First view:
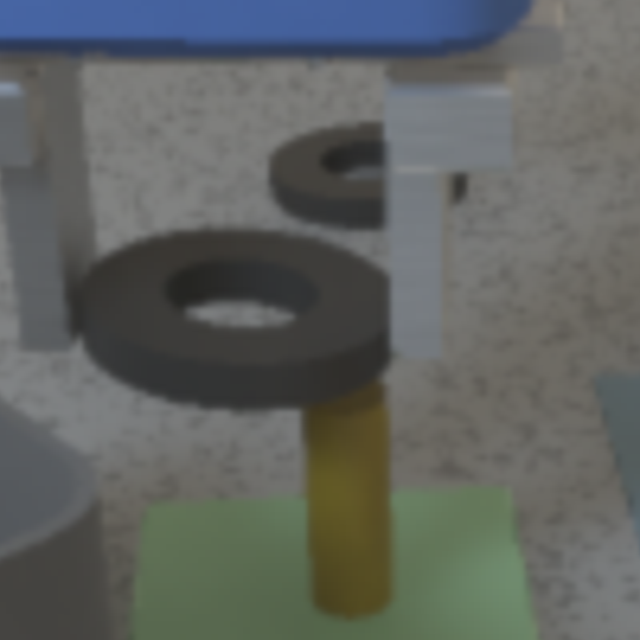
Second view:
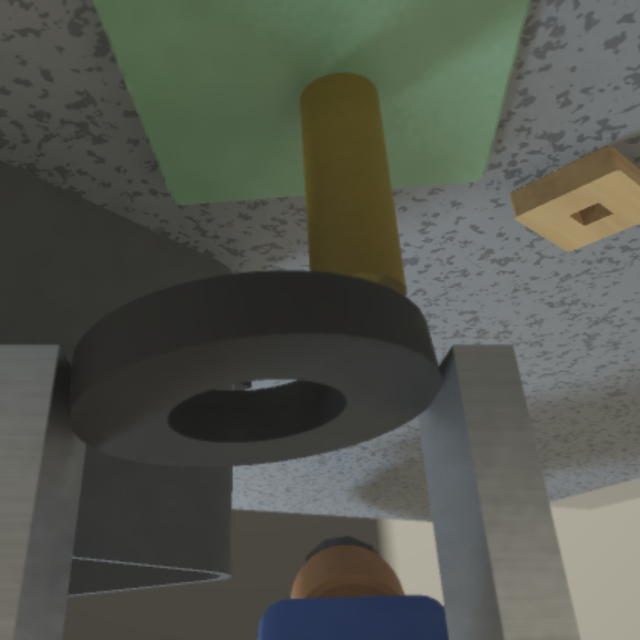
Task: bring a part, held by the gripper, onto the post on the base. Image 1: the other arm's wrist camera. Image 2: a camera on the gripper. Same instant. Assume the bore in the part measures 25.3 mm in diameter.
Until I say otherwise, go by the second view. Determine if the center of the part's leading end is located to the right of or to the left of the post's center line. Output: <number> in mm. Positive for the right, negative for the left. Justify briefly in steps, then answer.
Leading end at (251, 358), post at (358, 295)
Gap along the axis ≈ 10.2 mm
Pushed straight on, it lands at (251, 296)
Its miss has a component of 107.6 px to the left
Scale that way ≈ 6.46 px/mm
Offset = 107.6 / 6.46 = 16.7 mm
Answer: -16.7
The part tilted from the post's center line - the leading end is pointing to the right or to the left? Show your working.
Leading end at (251, 358)
10 mm back along its center line: (258, 426)
If it were straight, that would be at (251, 427)
The difference has a component of 6.9 px to the right
At about 7.17 px/mm, that's 6.9 / 7.17 = 1.0 mm
Its tail end leans asin(1.0 / 10) = 6° that way, so its leading end points to the left
Answer: Left
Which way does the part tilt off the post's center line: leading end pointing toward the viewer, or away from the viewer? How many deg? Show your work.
Leading end at (251, 358)
10 mm back along its center line: (258, 426)
If it were straight, that would be at (251, 427)
The difference has a component of 0.5 px toward the viewer
At about 2.15 px/mm, that's 0.5 / 2.15 = 0.2 mm
Its tail end leans asin(0.2 / 10) = 1° that way, so its leading end points away from the viewer
Answer: Away, 1 deg
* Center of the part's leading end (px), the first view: (239, 337)
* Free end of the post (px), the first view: (343, 392)
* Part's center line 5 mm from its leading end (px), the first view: (240, 309)
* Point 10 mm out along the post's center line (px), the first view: (341, 339)
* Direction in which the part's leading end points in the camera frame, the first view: [-0.07, 0.88, 0.46]
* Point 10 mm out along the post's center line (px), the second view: (365, 357)
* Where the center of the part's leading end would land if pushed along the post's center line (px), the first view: (243, 391)
